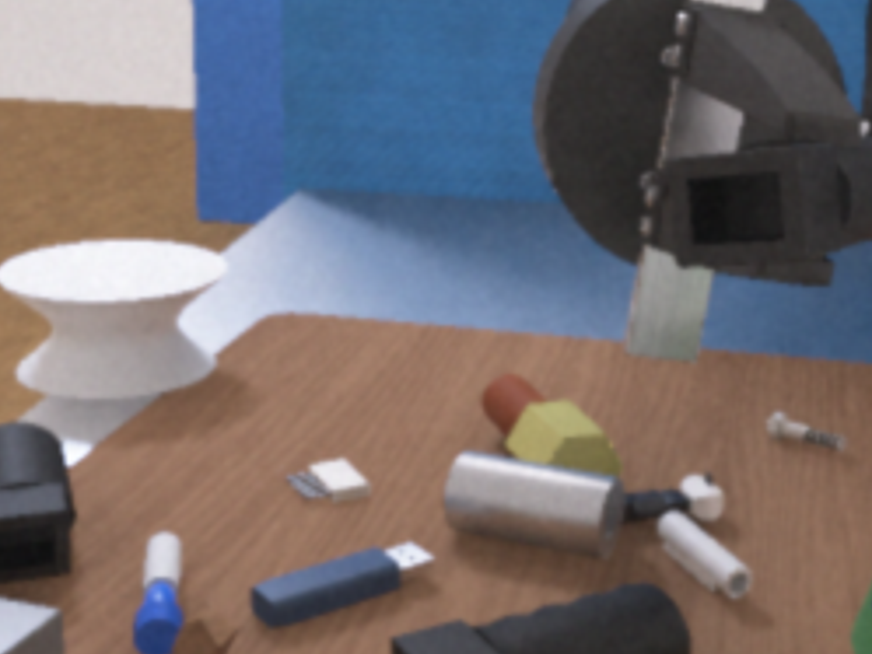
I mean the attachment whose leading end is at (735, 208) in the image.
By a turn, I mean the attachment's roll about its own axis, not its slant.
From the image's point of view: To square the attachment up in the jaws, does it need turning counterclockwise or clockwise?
clockwise

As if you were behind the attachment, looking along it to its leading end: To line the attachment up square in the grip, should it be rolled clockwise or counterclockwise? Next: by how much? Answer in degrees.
17° counterclockwise

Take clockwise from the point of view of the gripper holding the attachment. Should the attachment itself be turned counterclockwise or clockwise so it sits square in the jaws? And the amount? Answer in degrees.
17° counterclockwise
